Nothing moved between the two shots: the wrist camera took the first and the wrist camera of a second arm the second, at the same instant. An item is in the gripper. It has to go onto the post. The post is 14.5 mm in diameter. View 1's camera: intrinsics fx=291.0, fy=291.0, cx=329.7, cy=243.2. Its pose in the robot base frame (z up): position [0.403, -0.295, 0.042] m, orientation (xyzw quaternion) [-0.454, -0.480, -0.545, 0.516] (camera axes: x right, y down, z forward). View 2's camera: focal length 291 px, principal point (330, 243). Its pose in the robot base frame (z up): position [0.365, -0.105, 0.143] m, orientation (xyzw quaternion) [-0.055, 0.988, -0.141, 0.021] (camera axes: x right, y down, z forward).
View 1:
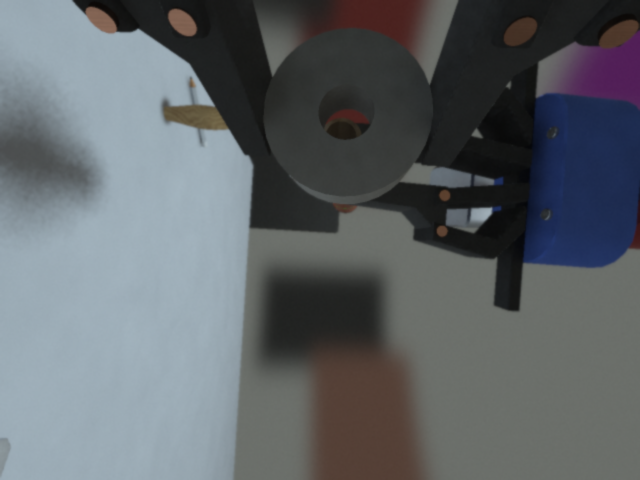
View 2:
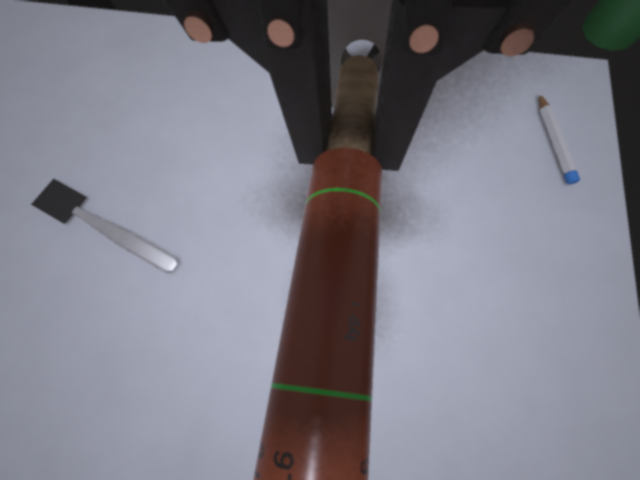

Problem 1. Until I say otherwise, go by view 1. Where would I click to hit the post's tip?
(340, 136)

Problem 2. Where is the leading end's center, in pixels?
(347, 132)

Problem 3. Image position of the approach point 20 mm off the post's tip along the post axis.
(338, 109)

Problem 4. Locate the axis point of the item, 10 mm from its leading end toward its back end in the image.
(346, 119)

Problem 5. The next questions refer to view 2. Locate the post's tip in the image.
(359, 71)

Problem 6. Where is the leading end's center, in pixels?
(361, 62)

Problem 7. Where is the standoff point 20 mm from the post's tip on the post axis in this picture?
(362, 41)

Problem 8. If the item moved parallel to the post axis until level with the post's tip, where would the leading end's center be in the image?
(361, 65)

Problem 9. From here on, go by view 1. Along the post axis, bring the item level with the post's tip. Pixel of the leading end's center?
(347, 135)

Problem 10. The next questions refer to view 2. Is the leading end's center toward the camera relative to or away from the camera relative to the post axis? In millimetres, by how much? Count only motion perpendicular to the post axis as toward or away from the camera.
2.2 mm toward

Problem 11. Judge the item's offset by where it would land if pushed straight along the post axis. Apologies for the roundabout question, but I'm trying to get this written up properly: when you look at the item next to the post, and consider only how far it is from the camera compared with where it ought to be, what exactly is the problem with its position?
It's too close to the camera

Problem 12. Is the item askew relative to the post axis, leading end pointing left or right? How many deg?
0°

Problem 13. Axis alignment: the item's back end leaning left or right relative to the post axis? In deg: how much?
0°

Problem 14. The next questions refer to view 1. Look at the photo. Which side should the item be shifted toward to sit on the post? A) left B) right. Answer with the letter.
A

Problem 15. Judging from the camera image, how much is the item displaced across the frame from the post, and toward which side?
2.3 mm toward the right
